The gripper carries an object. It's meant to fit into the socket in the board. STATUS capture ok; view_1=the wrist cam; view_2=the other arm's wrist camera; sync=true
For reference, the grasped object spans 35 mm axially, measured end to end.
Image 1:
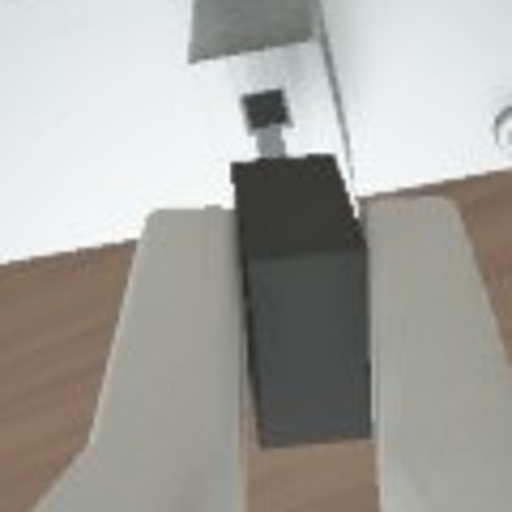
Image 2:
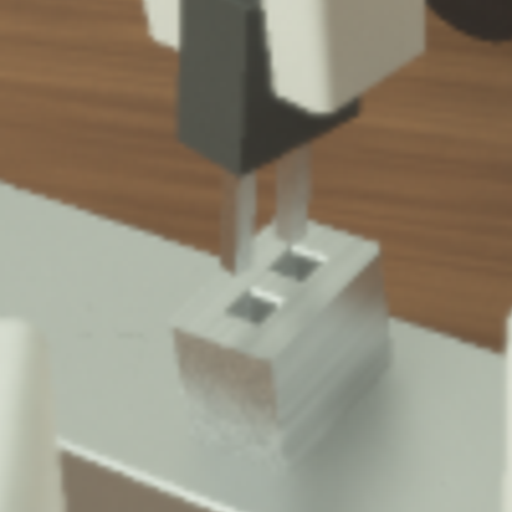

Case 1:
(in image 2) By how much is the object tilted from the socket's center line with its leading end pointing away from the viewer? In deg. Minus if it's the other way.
-1

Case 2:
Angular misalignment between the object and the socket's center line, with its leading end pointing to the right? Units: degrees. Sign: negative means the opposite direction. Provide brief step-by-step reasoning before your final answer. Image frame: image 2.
Leading end at [263, 251]
20 mm back along its center line: [271, 88]
If it were straight, that would be at [239, 93]
The difference has a component of 32.2 px to the right
At about 10.09 px/mm, that's 32.2 / 10.09 = 3.2 mm
Its tail end leans asin(3.2 / 20) = 9° that way, so its leading end points to the left
Answer: -9

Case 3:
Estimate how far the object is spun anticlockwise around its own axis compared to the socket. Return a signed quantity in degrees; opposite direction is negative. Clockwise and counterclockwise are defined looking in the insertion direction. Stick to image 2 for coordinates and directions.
-10
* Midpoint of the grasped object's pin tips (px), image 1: [270, 177]
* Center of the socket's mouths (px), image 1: [274, 146]
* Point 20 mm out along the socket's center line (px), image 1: [276, 259]
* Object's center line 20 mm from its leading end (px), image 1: [292, 269]
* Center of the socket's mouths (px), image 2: [276, 284]
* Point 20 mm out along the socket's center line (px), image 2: [253, 129]
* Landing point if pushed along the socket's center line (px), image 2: [268, 286]
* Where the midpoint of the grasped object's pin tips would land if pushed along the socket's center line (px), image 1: [270, 153]
